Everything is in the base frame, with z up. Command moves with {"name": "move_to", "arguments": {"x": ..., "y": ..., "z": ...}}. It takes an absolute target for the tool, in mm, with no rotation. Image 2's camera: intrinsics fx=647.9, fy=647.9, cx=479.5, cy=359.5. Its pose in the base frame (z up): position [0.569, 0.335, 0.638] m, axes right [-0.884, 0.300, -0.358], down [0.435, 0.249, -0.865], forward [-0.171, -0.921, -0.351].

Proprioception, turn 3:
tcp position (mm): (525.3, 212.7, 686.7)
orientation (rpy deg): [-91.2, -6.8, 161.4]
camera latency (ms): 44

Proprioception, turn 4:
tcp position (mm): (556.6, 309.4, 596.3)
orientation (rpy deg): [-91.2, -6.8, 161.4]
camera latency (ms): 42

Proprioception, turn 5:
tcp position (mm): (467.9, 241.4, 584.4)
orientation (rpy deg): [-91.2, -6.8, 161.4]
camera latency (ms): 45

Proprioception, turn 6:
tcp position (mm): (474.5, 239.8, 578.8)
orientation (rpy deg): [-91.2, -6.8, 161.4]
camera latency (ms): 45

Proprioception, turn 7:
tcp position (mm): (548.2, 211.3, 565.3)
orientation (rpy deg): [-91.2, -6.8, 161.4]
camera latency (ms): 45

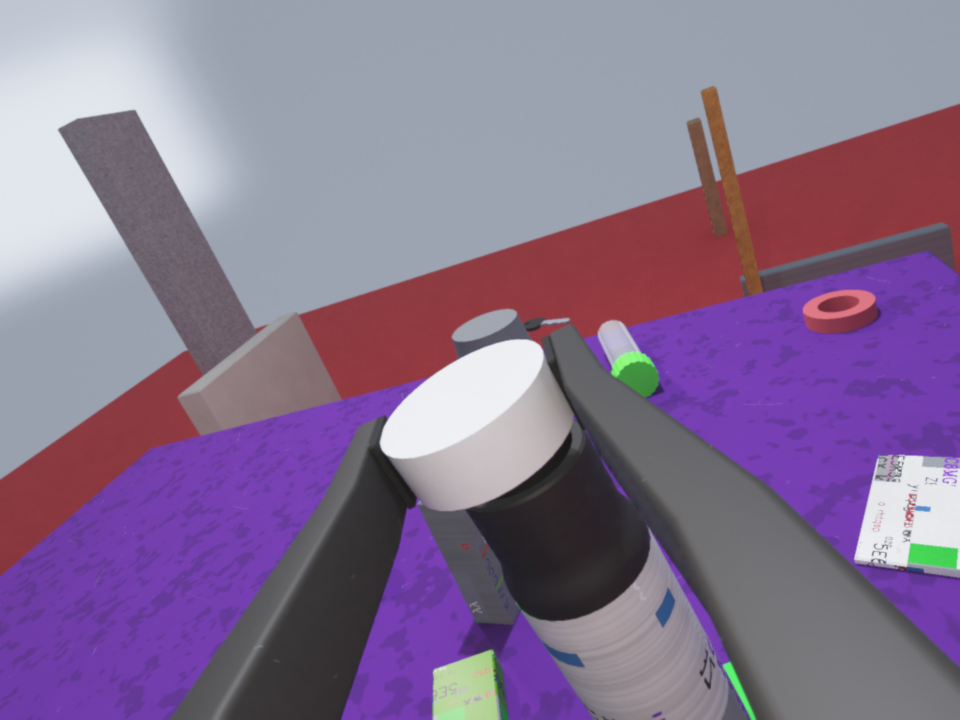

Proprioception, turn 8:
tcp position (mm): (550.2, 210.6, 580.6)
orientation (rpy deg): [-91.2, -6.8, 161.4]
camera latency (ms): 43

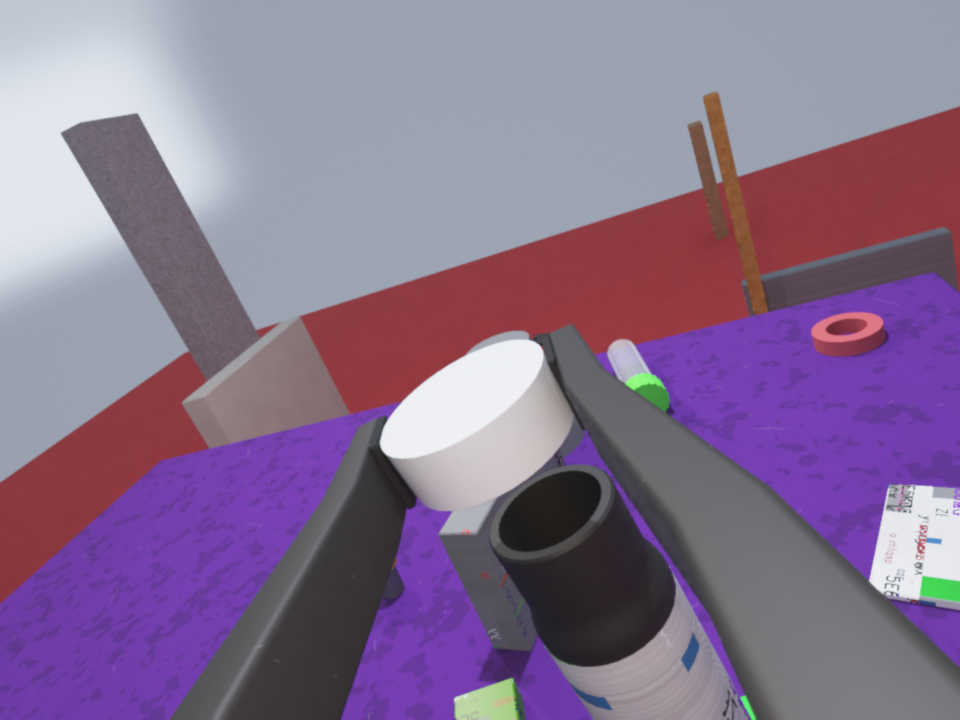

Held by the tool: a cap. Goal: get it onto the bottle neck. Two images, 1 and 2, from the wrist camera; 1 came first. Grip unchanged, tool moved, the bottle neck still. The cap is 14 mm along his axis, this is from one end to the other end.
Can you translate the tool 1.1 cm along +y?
{"name": "move_to", "arguments": {"x": 550.2, "y": 221.6, "z": 580.6}}
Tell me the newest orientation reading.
[-91.2, -6.8, 161.4]
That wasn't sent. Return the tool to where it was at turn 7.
{"name": "move_to", "arguments": {"x": 548.2, "y": 211.3, "z": 565.3}}
